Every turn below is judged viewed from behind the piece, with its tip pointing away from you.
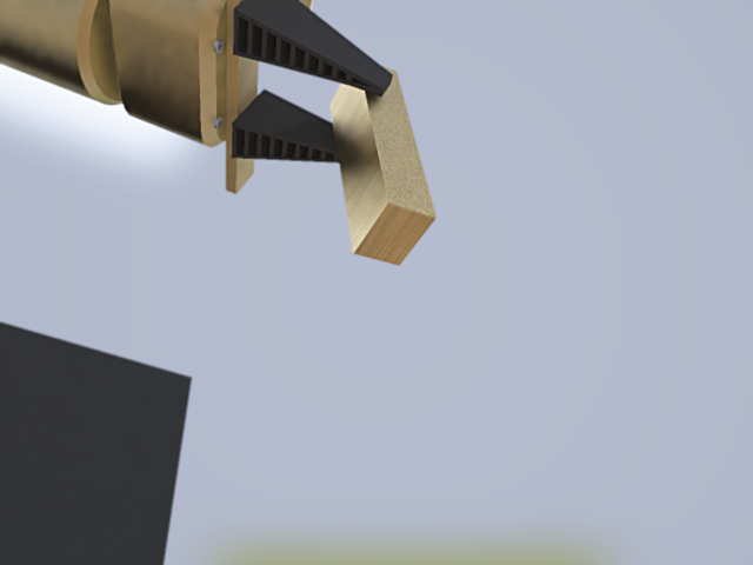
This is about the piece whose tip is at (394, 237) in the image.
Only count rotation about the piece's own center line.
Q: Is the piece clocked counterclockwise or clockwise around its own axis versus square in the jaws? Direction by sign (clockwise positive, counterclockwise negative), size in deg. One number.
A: -19
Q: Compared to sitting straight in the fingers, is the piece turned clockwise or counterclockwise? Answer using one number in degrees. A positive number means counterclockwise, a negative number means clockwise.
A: 19
